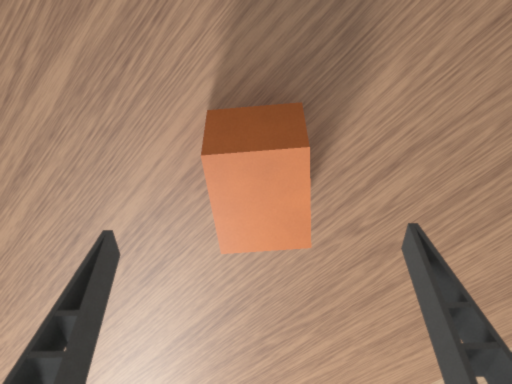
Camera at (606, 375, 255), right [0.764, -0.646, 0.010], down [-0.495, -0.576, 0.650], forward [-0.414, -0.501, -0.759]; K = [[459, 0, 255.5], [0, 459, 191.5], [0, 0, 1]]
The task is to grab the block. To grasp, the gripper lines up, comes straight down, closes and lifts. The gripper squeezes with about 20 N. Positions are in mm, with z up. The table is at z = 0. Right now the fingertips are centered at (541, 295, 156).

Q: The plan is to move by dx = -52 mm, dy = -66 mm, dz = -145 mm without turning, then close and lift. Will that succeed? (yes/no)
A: yes
